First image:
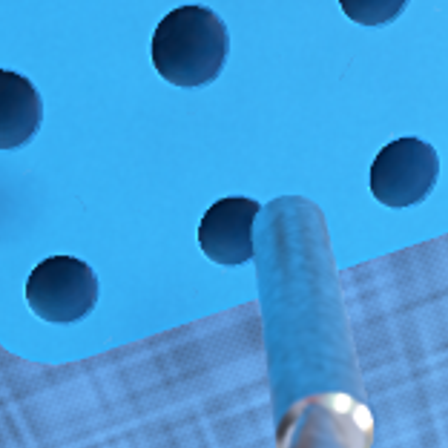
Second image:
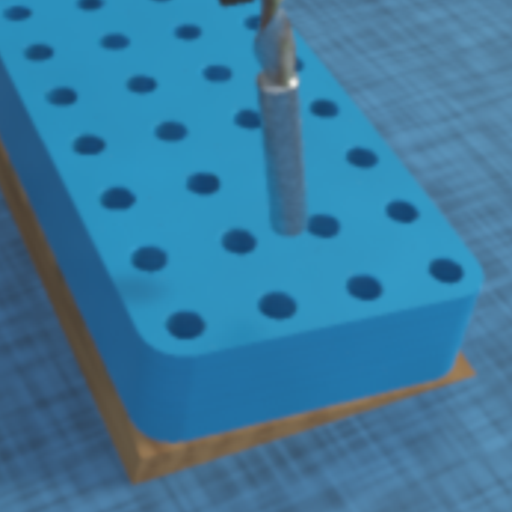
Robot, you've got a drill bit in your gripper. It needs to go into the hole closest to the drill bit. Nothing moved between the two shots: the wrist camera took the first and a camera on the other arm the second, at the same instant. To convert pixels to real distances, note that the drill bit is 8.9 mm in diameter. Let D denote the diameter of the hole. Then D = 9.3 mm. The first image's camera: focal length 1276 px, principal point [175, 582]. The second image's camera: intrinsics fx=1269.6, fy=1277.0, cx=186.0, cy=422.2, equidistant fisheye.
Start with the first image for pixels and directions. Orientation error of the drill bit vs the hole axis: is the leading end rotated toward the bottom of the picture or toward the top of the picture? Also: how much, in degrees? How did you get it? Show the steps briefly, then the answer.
Leading end at [288, 228]
30 mm back along its center line: [310, 354]
If it were straight, that would be at [379, 327]
The difference has a component of 24.5 px toward the bottom of the picture
At about 9.49 px/mm, that's 24.5 / 9.49 = 2.6 mm
Its back end leans asin(2.6 / 30) = 5° that way, so its leading end points toward the top of the picture
Final answer: 5° up
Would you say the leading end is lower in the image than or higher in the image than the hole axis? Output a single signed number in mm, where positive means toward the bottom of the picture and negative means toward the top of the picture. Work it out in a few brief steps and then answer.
Leading end at [288, 228], hole at [233, 232]
Gap along the axis ≈ 19.0 mm
Pushed straight in, it lands at [245, 180]
Its miss has a component of 51.4 px toward the top of the picture
Scale that way ≈ 7.6 px/mm
Offset = 51.4 / 7.6 = 6.8 mm
Final answer: -6.8
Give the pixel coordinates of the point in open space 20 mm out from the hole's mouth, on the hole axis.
[276, 287]
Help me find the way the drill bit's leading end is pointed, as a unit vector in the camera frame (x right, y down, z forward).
[0.00, -0.63, 0.77]
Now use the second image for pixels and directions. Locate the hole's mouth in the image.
[276, 304]
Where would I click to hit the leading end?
[289, 225]
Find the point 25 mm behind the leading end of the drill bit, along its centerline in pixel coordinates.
[282, 148]
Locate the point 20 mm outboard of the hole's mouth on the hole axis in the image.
[289, 241]
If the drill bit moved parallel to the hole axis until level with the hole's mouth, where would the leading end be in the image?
[277, 285]
